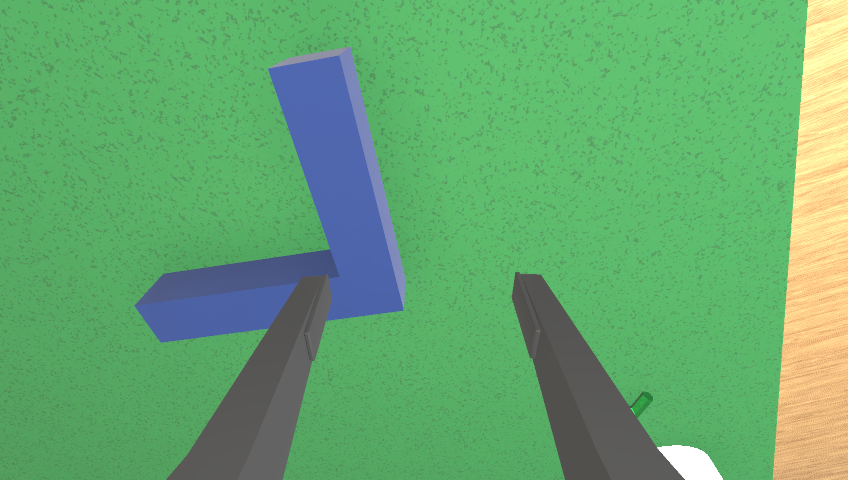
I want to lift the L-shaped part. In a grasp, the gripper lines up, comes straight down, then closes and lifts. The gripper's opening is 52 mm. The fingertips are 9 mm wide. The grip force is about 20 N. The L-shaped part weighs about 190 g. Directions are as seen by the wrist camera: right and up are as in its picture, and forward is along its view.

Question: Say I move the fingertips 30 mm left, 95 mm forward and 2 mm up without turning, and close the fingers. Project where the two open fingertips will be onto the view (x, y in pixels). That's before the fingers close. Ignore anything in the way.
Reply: [315, 262] and [415, 261]

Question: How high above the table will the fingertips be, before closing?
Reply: 28 mm

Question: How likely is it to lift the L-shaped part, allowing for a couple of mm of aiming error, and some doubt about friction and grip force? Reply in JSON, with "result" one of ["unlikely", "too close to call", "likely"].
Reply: {"result": "too close to call"}
